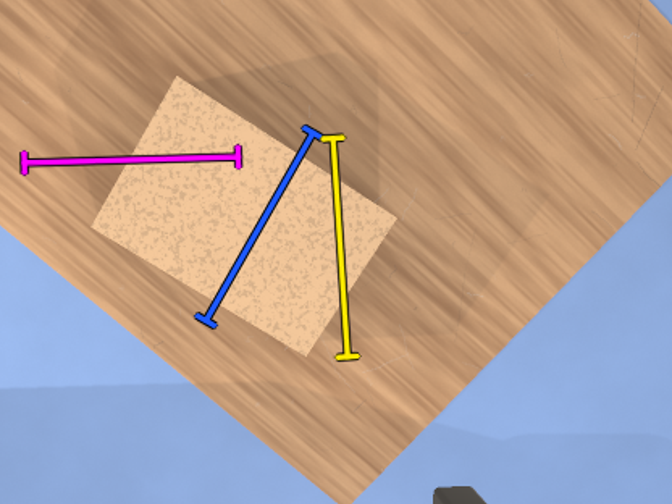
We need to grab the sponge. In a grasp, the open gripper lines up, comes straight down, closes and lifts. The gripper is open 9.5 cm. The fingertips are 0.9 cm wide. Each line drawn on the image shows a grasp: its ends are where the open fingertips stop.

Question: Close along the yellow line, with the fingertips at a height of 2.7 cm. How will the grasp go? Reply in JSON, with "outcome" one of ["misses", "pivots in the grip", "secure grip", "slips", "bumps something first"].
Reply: {"outcome": "slips"}
